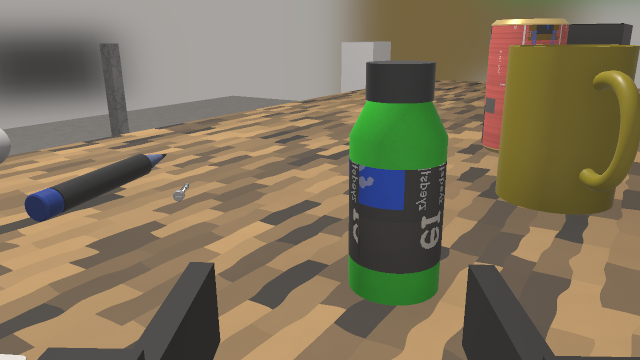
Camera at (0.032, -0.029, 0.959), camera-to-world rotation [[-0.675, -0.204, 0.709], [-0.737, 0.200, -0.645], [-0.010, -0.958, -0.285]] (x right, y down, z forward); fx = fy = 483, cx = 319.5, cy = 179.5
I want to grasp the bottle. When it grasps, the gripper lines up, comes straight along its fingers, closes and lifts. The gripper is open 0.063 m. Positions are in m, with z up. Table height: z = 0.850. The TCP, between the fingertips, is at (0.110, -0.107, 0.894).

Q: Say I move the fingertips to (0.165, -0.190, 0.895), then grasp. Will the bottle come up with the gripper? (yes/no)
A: yes

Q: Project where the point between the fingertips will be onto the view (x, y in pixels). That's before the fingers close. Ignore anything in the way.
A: (386, 185)

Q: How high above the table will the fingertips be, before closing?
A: 0.045 m

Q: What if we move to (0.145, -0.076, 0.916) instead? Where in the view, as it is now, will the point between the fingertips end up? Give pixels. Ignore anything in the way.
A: (158, 217)

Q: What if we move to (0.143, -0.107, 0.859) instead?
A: (269, 358)

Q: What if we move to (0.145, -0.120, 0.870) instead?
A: (294, 312)

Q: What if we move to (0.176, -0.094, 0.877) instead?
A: (180, 285)

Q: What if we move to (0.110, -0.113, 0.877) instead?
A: (357, 348)

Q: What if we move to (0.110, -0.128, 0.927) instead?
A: (398, 161)

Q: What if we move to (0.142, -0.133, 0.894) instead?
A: (331, 237)
